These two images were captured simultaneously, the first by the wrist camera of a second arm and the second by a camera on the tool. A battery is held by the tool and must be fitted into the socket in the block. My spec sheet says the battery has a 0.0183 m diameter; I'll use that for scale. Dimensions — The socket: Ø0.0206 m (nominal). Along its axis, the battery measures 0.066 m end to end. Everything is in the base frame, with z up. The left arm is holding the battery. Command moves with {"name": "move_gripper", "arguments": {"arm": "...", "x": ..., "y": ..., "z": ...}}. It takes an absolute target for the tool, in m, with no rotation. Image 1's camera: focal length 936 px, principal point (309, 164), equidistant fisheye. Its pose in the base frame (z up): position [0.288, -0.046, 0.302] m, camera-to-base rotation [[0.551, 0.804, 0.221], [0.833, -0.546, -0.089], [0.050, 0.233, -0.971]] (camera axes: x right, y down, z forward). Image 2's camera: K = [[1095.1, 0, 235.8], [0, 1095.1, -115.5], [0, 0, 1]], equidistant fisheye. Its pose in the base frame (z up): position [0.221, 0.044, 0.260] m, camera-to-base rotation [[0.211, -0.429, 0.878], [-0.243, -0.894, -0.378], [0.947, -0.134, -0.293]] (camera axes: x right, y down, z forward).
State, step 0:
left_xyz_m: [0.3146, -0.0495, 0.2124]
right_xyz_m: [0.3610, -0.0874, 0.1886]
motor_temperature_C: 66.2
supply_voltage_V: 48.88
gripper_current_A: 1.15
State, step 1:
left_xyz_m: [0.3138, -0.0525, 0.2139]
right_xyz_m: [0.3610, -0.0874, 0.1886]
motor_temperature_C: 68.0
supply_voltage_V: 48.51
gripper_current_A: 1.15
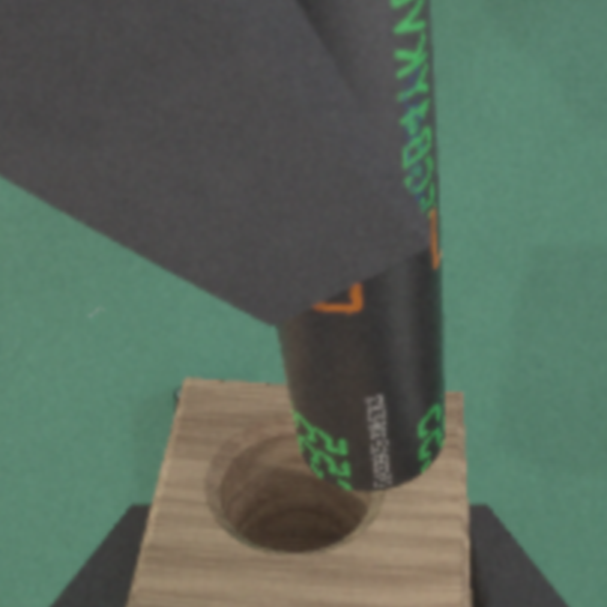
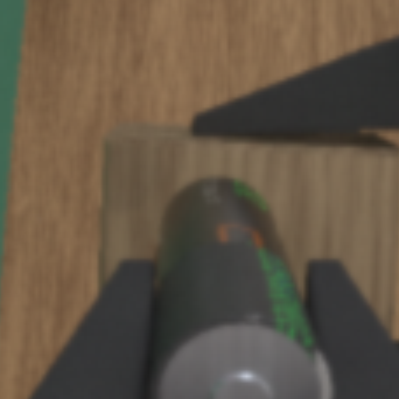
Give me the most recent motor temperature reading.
68.0 C
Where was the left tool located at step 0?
[0.3146, -0.0495, 0.2124]
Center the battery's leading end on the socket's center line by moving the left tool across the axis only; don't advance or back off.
{"name": "move_gripper", "arguments": {"arm": "left", "x": 0.3082, "y": -0.0603, "z": 0.2122}}
